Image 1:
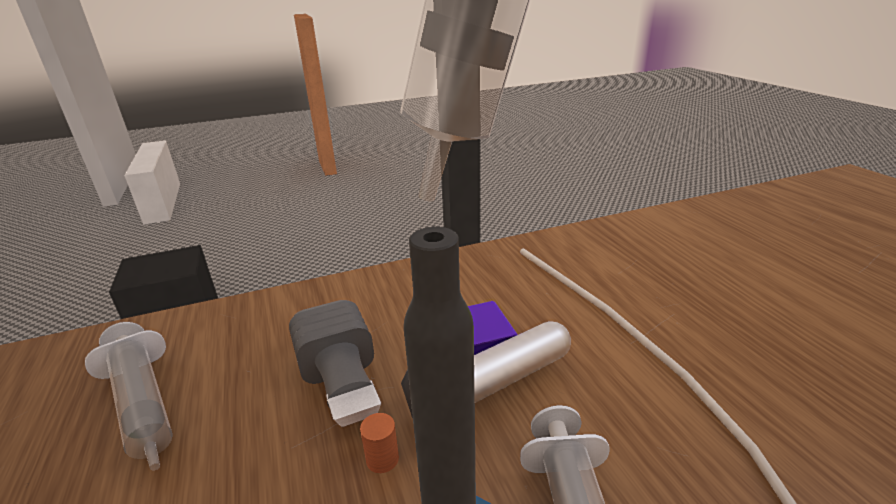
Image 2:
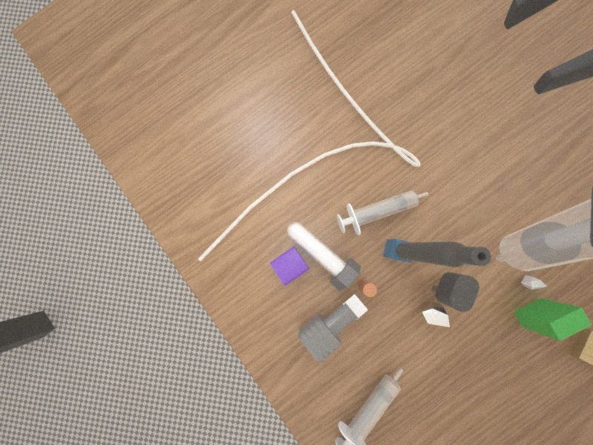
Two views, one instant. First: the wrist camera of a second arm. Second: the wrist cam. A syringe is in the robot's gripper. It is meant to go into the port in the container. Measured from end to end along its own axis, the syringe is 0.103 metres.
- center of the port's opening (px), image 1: (433, 237)
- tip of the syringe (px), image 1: (426, 198)
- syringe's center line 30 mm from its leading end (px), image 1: (464, 49)
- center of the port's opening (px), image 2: (481, 256)
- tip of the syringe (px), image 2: (499, 258)
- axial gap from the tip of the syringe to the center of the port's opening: 10.2 mm
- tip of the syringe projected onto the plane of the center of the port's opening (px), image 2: (484, 257)
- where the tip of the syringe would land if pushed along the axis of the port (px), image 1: (428, 240)
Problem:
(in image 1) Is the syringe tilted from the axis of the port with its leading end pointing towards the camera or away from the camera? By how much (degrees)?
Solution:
towards, 3.0 degrees
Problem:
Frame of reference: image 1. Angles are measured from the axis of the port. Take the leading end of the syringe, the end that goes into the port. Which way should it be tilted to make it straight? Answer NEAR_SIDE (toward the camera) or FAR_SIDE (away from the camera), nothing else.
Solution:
FAR_SIDE
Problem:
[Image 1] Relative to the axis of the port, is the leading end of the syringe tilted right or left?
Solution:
left
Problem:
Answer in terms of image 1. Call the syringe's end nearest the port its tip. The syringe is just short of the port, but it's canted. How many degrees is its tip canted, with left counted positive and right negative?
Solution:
+17.1°
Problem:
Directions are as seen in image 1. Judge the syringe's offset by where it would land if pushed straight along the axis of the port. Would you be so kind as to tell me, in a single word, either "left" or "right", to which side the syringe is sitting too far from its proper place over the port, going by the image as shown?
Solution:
left
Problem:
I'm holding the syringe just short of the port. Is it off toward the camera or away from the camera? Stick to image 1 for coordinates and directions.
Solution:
It's off toward the camera.
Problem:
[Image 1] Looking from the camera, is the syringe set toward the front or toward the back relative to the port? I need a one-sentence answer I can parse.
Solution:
It is set toward the front.
